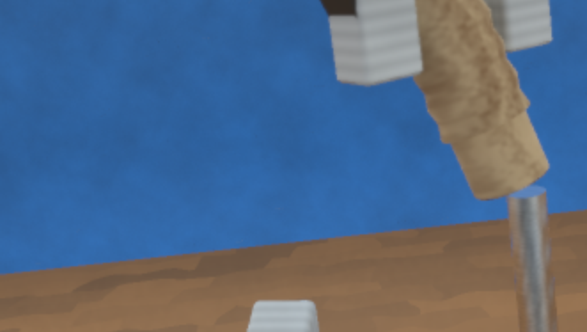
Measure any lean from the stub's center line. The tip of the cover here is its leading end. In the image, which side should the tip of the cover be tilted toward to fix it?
Left
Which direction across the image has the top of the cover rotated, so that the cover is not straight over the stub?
Left
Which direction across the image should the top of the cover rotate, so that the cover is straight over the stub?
Right
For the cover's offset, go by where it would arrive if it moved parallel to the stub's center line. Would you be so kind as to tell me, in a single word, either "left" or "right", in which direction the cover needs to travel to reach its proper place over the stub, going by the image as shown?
right
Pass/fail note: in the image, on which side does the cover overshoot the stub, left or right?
Left
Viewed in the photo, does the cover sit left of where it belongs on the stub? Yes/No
Yes
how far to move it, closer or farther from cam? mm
farther, 22 mm
